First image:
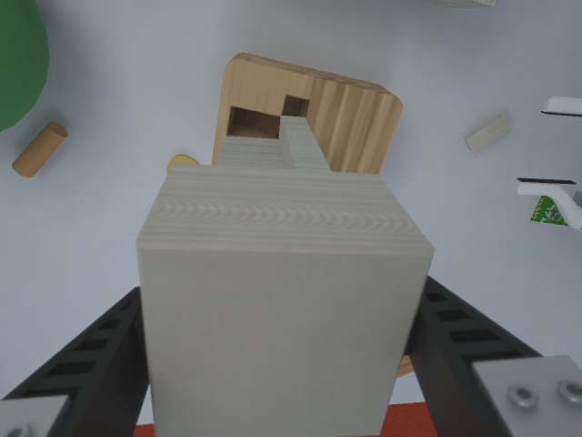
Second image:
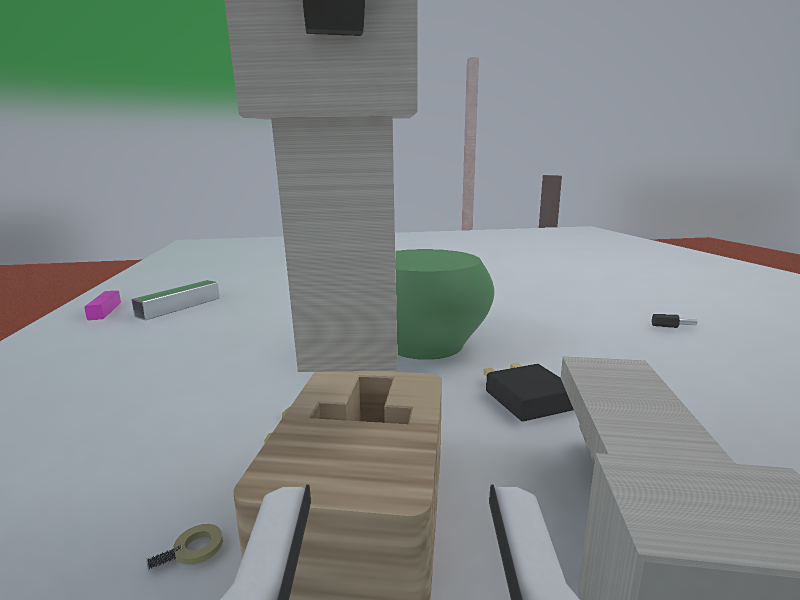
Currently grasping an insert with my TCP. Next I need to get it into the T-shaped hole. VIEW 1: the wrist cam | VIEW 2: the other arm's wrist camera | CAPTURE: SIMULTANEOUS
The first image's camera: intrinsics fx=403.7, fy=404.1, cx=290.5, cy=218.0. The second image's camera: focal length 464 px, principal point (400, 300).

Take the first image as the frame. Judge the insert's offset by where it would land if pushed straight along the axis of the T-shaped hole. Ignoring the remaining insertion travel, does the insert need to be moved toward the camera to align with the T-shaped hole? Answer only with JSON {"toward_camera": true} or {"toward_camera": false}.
{"toward_camera": true}
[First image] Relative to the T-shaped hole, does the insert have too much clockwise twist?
No.
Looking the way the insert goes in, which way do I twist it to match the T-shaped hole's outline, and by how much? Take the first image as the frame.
Clockwise, 7°
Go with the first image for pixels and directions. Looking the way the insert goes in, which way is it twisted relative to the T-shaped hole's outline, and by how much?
Counterclockwise, 7°
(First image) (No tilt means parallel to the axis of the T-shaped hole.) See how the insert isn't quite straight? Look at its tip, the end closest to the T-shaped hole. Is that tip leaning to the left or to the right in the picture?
Left
